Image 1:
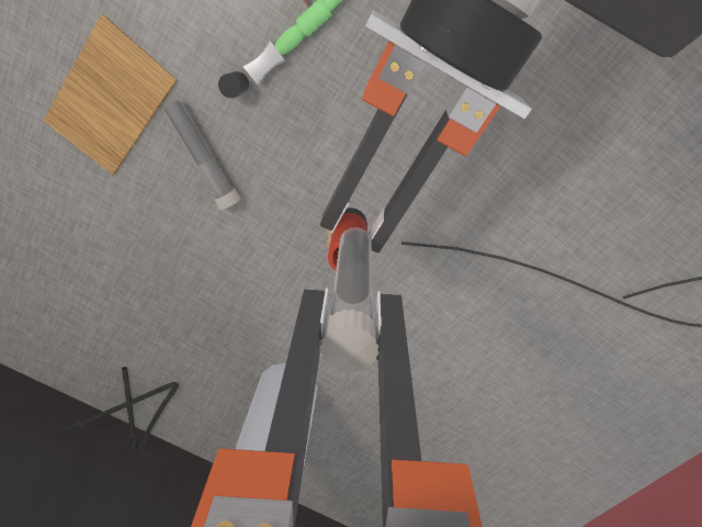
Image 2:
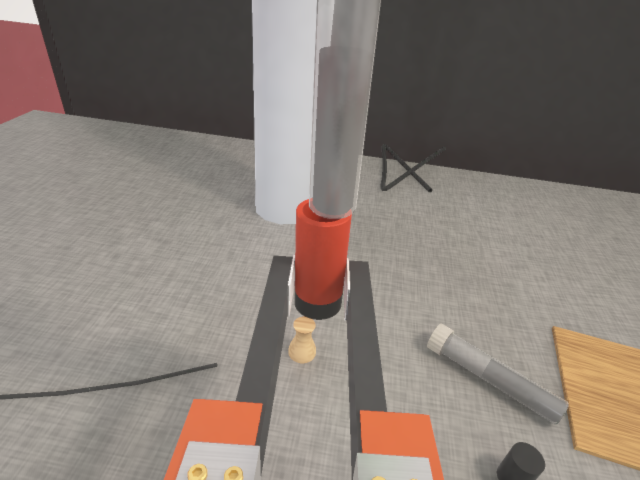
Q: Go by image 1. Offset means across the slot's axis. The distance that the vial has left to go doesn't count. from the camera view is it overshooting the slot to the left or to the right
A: to the right

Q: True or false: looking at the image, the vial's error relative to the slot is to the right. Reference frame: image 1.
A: True

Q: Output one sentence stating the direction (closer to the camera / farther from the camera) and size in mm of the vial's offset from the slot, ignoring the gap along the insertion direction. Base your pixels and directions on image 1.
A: The vial is 16 mm closer to the camera.

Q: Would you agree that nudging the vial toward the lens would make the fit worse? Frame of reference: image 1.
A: Yes

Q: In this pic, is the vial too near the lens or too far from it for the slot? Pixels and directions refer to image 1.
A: Too near
